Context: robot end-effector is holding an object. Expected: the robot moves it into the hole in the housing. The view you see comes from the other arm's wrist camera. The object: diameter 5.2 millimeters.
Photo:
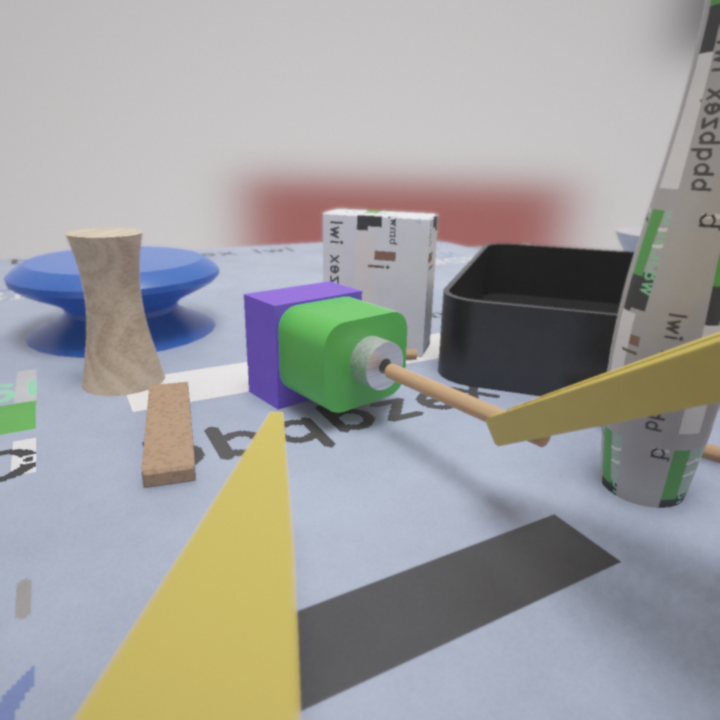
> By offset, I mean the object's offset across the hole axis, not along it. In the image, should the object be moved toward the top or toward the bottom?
Top
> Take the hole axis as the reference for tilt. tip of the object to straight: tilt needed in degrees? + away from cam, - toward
-8°
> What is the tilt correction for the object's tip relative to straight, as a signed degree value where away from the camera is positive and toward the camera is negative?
-8°
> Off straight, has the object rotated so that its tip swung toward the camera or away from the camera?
Away from the camera
